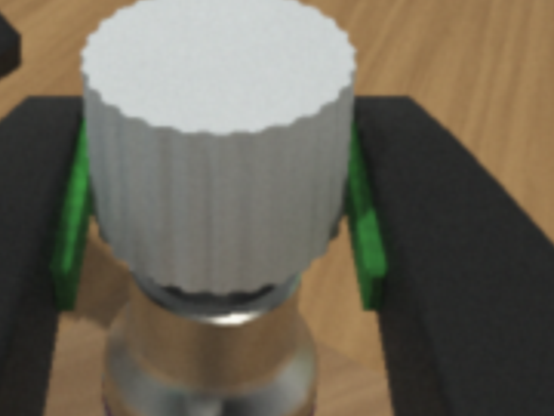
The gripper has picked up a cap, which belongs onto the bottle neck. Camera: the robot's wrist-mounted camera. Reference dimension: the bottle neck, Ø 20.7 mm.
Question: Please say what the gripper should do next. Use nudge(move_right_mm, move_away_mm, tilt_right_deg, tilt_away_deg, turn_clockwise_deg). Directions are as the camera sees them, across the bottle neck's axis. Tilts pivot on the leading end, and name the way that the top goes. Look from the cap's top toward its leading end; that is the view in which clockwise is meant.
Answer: nudge(0.0, 3.2, 2, 4, 0)
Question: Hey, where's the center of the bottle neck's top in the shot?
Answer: (216, 255)
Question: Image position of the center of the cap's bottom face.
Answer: (218, 198)
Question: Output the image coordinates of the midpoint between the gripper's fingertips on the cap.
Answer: (218, 111)
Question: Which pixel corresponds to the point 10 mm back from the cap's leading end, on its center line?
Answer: (218, 125)
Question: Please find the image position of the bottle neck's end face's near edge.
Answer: (212, 317)
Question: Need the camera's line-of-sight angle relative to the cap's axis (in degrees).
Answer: 49
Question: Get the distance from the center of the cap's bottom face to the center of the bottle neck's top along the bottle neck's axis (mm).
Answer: 10.6
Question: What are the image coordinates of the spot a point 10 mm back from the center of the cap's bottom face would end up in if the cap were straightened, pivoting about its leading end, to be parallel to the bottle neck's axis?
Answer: (222, 121)
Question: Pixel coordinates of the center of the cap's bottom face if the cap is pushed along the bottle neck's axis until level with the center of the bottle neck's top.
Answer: (214, 273)
